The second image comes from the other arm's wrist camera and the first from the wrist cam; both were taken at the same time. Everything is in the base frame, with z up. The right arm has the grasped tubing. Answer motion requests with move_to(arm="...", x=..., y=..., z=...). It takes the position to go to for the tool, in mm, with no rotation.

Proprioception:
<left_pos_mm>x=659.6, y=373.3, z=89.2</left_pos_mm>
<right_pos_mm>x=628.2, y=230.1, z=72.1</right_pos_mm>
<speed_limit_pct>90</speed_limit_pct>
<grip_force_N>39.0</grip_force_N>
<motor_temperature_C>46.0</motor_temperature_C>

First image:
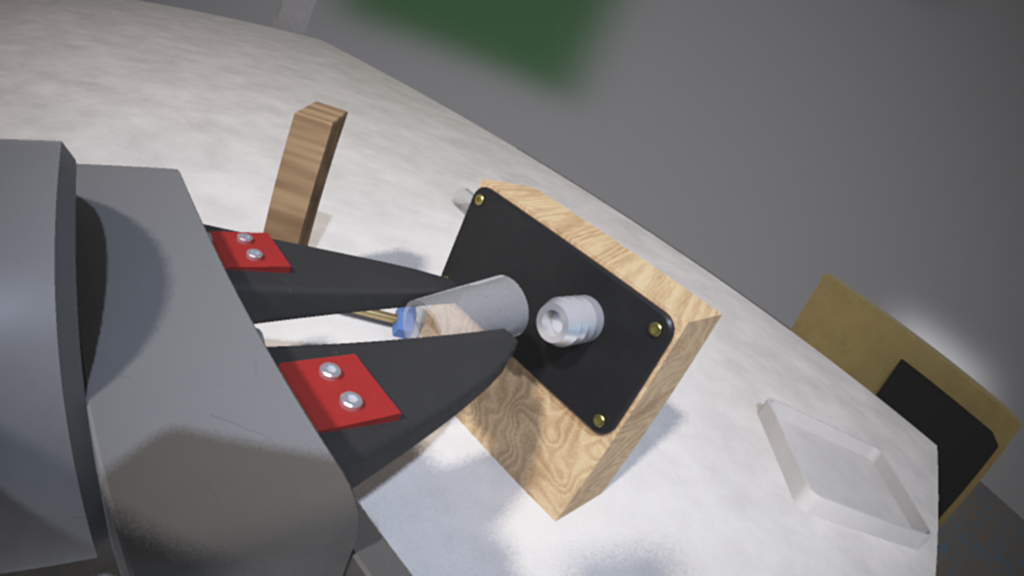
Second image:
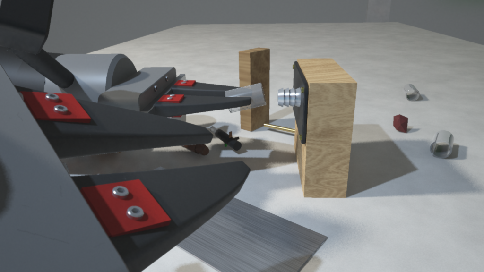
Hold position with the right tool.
move_to(arm="right", x=628.2, y=230.1, z=72.1)
